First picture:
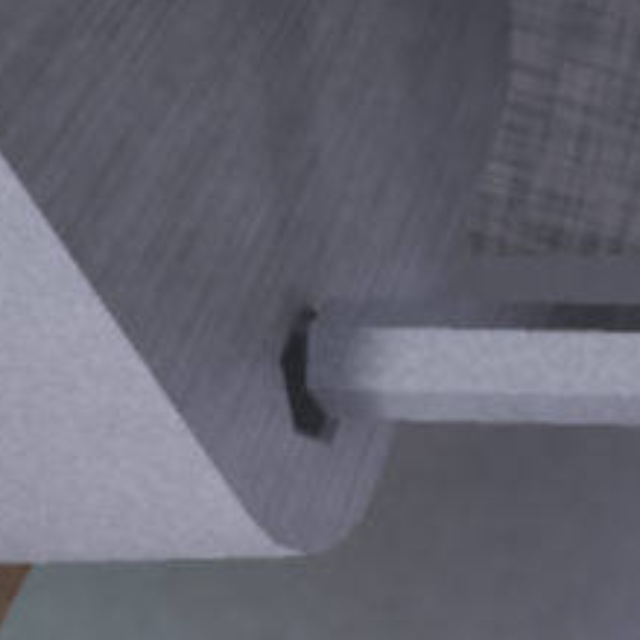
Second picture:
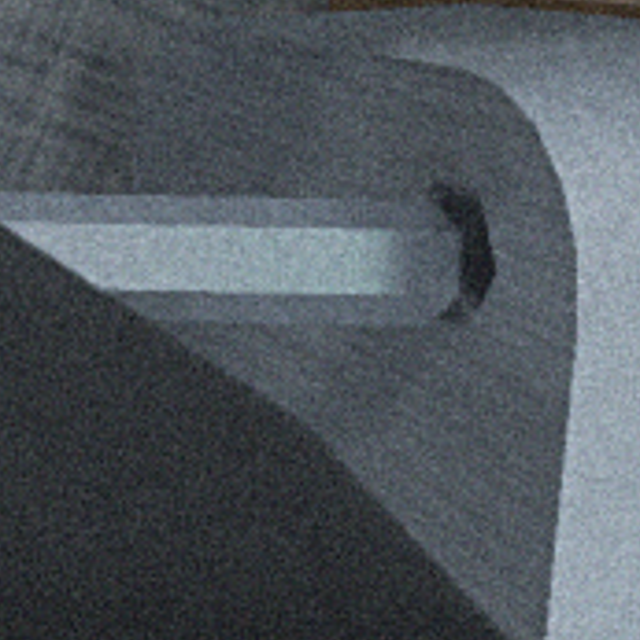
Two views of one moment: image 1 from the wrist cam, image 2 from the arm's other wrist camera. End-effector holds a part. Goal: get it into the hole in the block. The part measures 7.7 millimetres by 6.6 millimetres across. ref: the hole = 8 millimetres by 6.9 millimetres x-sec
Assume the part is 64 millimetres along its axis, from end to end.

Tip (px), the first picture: [322, 358]
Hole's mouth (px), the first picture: [317, 376]
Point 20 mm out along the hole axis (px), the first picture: [623, 365]
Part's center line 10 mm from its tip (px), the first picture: [477, 361]
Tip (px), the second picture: [434, 263]
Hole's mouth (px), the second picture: [450, 253]
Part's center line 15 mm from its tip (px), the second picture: [185, 258]
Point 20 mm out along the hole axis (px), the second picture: [112, 273]
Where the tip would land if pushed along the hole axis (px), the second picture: [441, 263]
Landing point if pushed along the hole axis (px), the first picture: [316, 358]
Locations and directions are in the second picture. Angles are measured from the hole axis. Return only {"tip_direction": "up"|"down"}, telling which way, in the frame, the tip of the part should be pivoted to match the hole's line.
{"tip_direction": "up"}
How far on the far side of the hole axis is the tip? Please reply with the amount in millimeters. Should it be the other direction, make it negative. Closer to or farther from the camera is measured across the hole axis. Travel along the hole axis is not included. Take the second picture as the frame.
+1
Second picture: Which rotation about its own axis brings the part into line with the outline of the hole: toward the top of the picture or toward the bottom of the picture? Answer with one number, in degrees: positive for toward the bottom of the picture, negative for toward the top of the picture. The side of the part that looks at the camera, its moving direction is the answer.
-17
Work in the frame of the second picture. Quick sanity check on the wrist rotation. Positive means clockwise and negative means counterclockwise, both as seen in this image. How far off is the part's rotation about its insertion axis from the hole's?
17°
